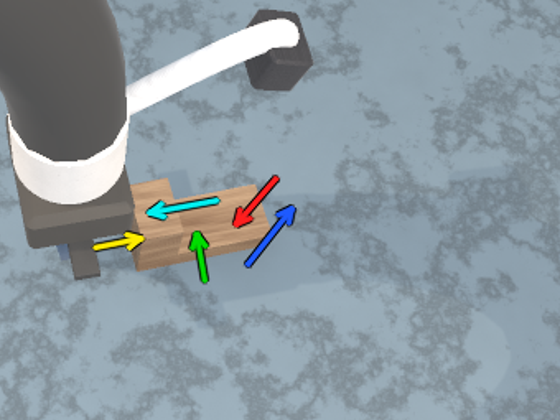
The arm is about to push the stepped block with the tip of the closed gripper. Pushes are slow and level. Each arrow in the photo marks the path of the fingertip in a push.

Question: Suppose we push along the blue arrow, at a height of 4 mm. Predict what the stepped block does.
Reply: It slides, and turns counterclockwise by about 15° (seen from above).
